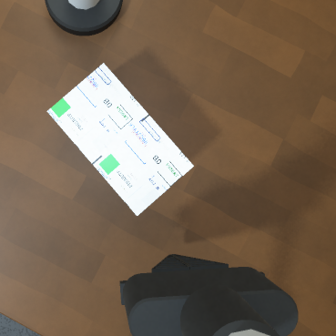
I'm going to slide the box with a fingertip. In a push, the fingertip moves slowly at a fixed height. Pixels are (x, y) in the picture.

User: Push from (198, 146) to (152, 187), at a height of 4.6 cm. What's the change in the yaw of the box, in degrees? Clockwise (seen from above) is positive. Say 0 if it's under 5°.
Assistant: 35
